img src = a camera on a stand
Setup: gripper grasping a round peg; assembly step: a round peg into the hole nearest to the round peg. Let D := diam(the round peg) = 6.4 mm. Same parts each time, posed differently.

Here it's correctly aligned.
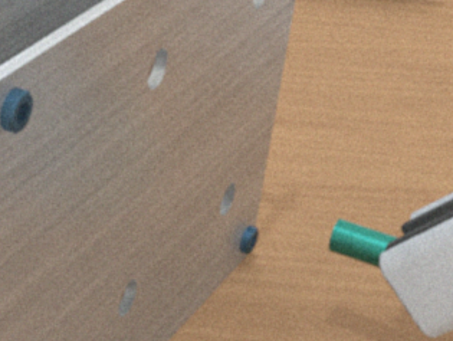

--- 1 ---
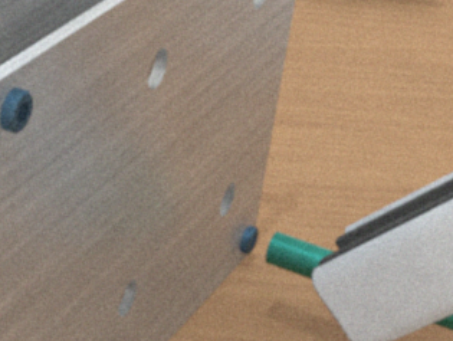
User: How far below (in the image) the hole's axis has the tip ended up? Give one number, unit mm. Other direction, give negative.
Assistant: +6.0
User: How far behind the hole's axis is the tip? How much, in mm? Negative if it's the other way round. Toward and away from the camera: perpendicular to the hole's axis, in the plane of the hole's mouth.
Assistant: -0.8
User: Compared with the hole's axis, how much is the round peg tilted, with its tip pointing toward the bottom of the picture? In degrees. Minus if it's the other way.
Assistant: -1
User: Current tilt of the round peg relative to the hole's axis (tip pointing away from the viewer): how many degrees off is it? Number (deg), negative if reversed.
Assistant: +2
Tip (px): x=272, y=247

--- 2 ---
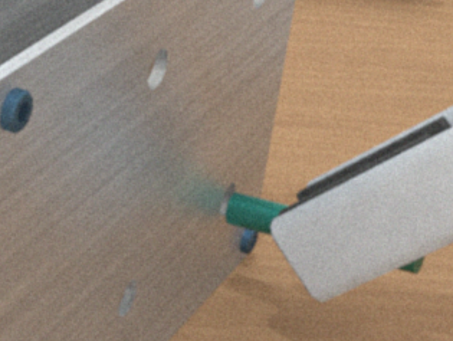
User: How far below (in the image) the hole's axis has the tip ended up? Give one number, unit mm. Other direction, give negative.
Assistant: +1.4
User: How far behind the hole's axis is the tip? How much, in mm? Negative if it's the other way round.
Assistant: +0.9
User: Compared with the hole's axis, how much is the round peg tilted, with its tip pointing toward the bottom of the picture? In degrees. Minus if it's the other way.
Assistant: +4
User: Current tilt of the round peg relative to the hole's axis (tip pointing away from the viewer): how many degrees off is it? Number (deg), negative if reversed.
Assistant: +4
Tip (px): x=232, y=208

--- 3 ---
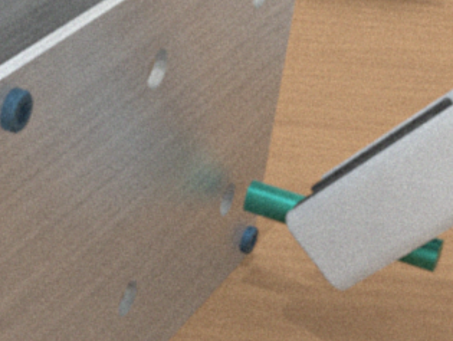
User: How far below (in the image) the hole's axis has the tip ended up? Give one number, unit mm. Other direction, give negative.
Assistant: -2.0
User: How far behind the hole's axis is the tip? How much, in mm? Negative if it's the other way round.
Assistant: +2.9
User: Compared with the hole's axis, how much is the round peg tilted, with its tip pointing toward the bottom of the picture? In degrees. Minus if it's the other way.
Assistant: 0
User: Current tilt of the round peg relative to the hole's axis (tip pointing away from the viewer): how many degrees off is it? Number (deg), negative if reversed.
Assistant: -3
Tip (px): x=249, y=195

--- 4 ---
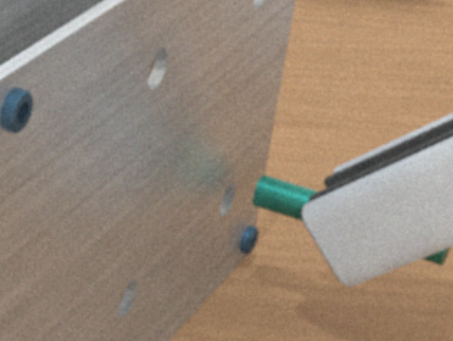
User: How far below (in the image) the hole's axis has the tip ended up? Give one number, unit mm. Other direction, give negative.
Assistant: -3.5
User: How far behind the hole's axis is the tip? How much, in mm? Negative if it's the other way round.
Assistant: +4.9
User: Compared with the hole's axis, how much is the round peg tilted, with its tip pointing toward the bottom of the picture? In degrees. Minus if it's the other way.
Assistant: +1
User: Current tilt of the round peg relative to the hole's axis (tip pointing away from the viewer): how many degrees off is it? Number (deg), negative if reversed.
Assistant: -1
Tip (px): x=259, y=190

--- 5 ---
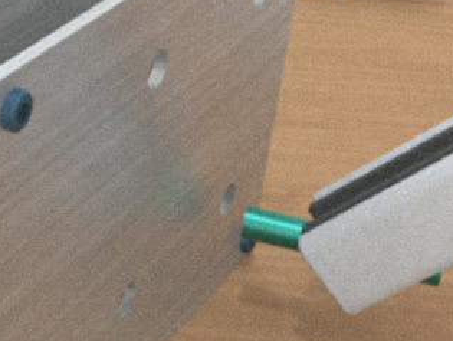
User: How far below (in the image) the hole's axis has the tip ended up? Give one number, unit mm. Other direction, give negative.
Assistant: +3.0
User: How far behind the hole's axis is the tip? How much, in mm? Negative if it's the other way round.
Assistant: -1.6
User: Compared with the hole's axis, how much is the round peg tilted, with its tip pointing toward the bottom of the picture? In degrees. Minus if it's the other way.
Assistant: +5
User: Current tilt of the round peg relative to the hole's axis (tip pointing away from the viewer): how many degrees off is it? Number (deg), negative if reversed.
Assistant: -11
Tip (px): x=245, y=221

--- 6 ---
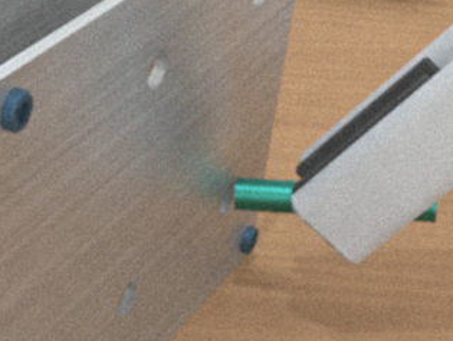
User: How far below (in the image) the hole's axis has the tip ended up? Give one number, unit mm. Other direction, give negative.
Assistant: -1.5
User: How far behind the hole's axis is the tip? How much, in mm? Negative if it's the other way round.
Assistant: +0.4
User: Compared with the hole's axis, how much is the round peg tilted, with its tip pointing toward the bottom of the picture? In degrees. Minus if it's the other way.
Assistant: +15
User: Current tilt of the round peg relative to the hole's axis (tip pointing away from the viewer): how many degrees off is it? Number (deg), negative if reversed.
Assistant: -10
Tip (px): x=236, y=193

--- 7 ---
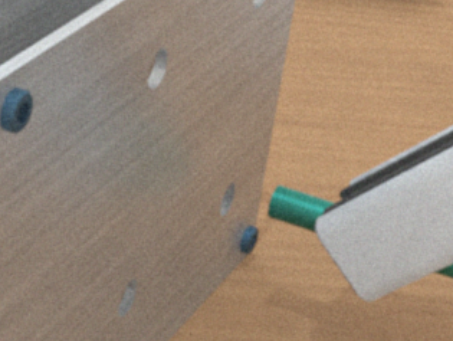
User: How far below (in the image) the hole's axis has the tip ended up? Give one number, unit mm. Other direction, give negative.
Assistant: -2.4
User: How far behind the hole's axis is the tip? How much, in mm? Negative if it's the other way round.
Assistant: -3.6
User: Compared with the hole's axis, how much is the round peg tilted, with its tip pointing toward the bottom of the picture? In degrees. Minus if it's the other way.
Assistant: 0
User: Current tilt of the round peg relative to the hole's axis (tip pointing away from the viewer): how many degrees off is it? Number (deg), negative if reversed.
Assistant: 0
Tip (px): x=274, y=201
